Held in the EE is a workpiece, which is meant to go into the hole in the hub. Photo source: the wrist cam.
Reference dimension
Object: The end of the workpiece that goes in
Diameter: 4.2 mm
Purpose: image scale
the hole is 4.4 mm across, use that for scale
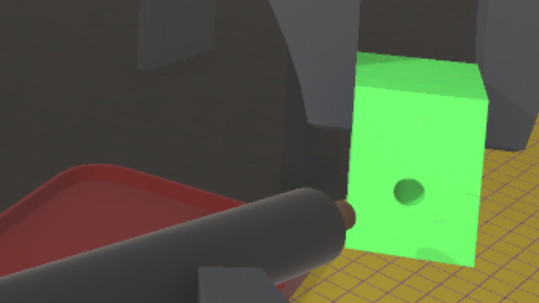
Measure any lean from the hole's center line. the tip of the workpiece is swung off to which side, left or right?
right

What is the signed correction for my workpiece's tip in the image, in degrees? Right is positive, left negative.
-26°

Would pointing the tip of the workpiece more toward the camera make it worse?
No

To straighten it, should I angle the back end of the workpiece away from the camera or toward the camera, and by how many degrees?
Away from the camera, 14 degrees

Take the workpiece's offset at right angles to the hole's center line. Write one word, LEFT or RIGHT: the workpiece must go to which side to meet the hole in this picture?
RIGHT
